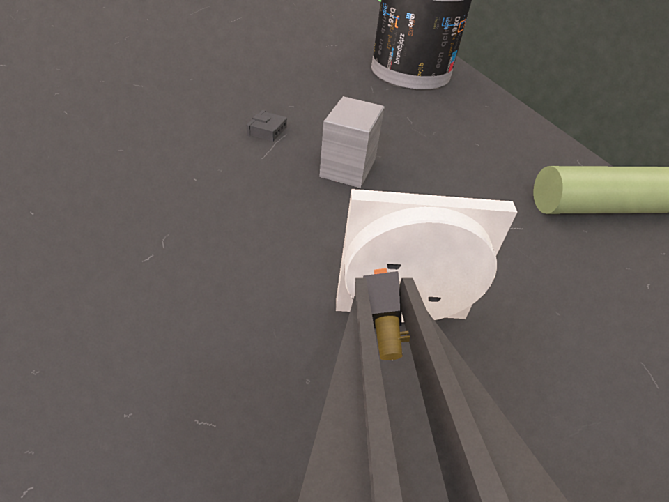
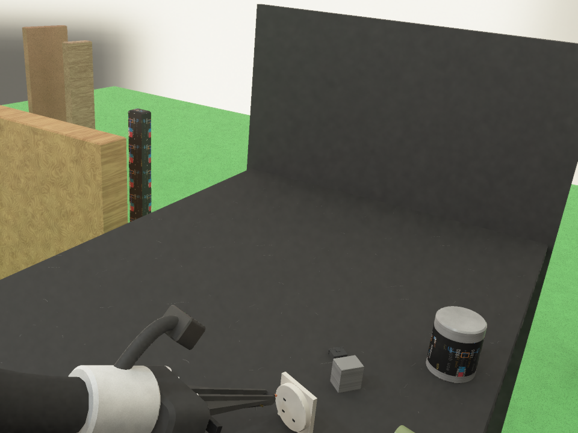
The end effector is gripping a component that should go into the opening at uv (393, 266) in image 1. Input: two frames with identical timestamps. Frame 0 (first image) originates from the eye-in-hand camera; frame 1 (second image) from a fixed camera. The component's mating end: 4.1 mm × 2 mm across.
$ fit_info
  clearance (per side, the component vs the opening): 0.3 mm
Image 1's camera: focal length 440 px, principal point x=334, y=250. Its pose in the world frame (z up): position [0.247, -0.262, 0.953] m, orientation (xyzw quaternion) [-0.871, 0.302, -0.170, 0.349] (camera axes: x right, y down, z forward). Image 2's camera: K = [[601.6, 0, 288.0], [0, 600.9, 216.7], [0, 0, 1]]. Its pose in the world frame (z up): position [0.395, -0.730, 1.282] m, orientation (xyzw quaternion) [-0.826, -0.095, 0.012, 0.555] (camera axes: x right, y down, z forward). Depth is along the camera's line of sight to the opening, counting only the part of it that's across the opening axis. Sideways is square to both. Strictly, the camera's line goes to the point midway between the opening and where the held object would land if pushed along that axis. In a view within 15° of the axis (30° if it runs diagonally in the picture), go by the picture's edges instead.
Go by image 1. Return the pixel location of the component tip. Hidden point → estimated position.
x=380, y=271

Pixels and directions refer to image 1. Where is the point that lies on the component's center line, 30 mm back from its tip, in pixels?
x=389, y=343

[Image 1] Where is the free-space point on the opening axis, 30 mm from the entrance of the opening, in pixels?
x=402, y=341

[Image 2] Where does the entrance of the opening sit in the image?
x=284, y=399

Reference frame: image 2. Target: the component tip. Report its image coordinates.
x=276, y=395

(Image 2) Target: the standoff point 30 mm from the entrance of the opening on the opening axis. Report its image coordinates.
x=262, y=410

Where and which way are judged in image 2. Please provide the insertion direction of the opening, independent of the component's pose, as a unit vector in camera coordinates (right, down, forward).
[0.77, -0.18, 0.61]

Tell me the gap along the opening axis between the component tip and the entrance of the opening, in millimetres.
7.5 mm

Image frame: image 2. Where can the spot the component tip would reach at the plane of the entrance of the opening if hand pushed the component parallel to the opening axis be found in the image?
x=281, y=392

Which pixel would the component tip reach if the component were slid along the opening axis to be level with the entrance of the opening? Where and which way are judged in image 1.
x=378, y=254

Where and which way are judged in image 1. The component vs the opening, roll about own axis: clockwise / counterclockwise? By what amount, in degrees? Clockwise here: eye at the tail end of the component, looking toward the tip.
Unclear from this view: somewhere between 10.0° counterclockwise and 38.0° counterclockwise. A closer look or another angle would help.

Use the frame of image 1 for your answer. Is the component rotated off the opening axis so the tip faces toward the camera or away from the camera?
away

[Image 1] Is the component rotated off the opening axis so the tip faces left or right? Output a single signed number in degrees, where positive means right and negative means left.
-1.6

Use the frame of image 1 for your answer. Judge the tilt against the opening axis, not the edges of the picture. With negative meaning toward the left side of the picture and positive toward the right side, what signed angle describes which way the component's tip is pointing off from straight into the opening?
-1.6°

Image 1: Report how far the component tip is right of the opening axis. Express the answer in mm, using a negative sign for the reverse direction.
-4.4

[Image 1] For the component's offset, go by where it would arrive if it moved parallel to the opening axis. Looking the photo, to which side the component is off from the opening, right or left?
Left

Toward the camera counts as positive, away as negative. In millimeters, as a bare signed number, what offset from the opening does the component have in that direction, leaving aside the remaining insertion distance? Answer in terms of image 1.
6.5

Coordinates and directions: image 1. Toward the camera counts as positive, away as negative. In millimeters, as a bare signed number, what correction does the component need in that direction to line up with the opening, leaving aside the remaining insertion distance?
-6.5
